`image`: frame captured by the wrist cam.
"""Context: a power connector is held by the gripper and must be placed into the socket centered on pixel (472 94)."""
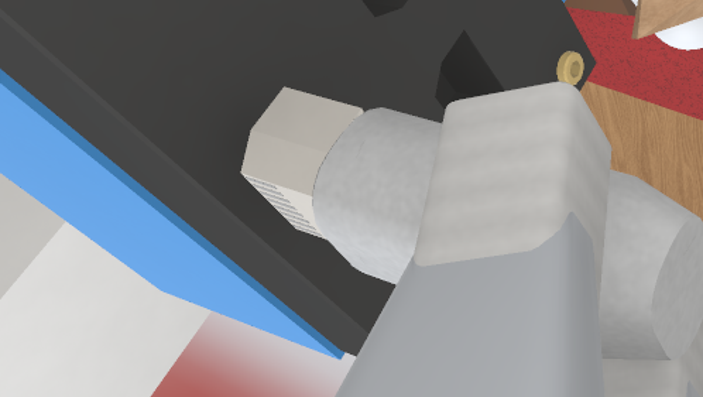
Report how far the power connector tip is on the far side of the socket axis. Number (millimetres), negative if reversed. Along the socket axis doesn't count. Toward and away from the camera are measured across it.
-27.7
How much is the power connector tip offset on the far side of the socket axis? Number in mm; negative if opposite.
-27.7
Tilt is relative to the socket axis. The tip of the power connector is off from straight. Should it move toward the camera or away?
away
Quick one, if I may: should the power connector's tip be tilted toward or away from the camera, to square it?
Away
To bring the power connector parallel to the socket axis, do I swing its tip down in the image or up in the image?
Down
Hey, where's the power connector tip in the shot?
(293, 164)
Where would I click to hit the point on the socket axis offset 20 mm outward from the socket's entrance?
(610, 121)
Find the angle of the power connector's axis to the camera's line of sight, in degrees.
48°
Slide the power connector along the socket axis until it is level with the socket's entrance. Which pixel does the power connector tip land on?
(265, 157)
